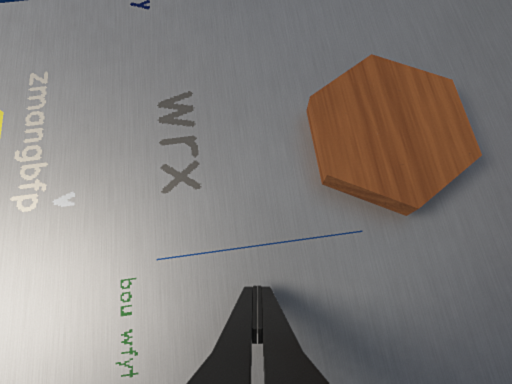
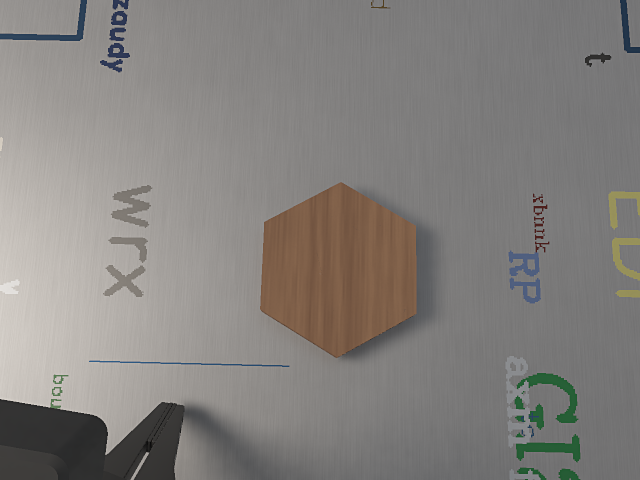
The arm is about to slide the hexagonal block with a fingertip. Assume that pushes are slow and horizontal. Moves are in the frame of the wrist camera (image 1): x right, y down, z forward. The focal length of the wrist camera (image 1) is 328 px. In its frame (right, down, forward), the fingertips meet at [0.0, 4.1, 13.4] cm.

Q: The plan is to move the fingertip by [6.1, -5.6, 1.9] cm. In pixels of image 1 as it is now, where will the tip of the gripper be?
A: [387, 158]

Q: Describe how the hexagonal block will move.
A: It slides, and turns counterclockwise by about 15° (seen from above).

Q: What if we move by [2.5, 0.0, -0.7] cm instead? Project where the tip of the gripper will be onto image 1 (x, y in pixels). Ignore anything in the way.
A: [322, 297]

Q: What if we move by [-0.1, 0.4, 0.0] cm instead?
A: [254, 302]

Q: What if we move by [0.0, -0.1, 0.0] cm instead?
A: [257, 289]

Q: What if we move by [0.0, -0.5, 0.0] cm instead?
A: [257, 280]

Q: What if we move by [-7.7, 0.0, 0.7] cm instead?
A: [77, 286]
